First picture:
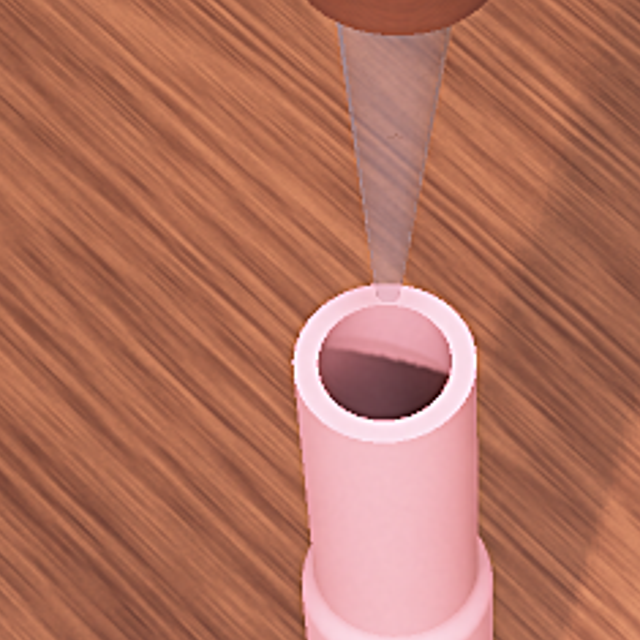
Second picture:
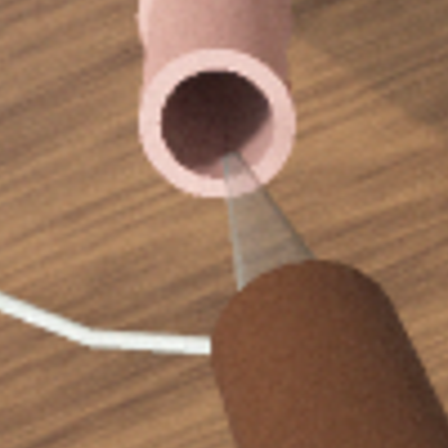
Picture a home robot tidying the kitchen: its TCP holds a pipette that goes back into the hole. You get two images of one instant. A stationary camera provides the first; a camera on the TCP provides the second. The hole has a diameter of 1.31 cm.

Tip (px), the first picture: (388, 293)
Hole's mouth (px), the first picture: (384, 362)
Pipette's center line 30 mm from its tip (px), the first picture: (393, 69)
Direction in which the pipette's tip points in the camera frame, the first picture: [-0.02, 0.61, 0.79]
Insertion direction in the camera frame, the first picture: [0.02, 0.47, 0.88]
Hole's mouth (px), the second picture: (217, 124)
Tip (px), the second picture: (232, 160)
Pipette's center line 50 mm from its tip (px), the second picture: (321, 383)
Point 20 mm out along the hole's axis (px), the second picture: (218, 181)
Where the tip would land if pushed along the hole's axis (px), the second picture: (231, 134)
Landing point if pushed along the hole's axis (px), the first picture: (390, 345)
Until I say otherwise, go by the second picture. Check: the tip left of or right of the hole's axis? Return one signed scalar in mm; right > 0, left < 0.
+2
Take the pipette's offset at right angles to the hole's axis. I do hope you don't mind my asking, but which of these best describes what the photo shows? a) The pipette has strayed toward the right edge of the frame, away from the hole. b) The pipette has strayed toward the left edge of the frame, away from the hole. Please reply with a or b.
a
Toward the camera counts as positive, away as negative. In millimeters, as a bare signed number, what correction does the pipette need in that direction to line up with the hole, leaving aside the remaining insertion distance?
1
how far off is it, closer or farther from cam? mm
farther, 1 mm
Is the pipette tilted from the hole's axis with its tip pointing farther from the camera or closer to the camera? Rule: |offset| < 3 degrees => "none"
Closer
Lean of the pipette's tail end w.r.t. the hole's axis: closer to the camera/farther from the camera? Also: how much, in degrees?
Farther, 6 degrees
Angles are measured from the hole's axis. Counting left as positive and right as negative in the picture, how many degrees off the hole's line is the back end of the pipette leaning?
-8°
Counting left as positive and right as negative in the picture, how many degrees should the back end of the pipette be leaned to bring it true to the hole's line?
8°
